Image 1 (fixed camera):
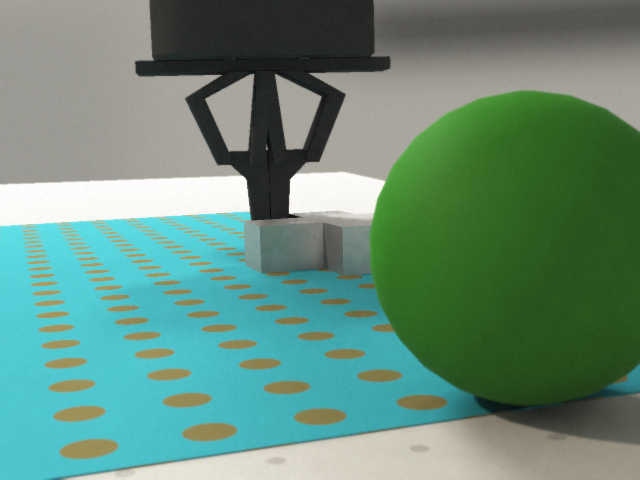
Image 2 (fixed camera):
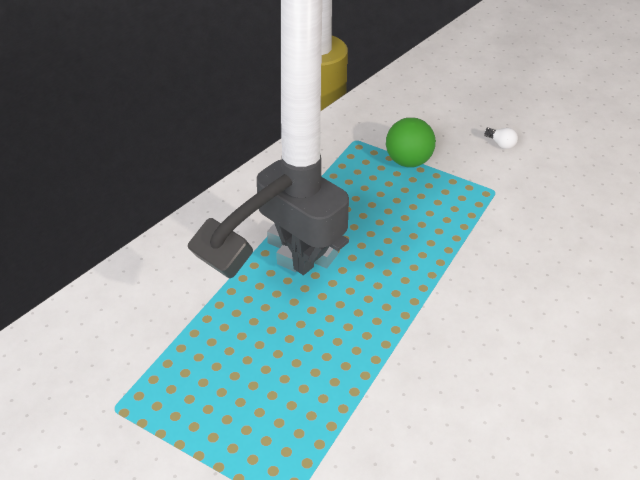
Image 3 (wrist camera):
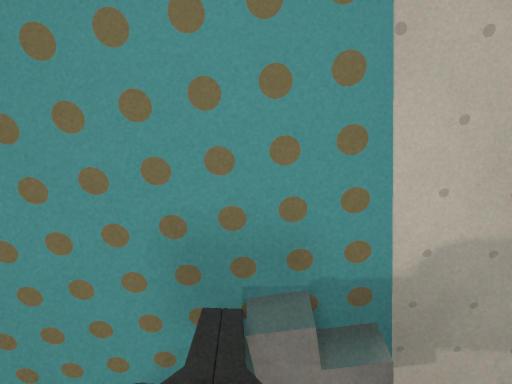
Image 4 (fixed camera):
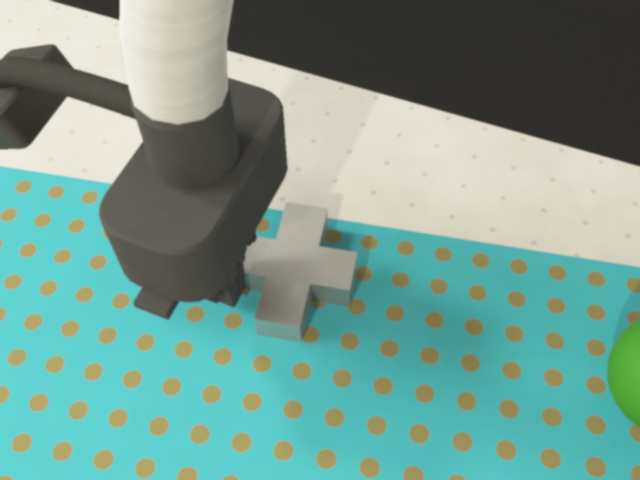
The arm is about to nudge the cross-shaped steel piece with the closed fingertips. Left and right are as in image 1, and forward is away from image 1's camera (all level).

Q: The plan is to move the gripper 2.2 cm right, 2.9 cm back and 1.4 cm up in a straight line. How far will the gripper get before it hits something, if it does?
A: About 0.1 cm
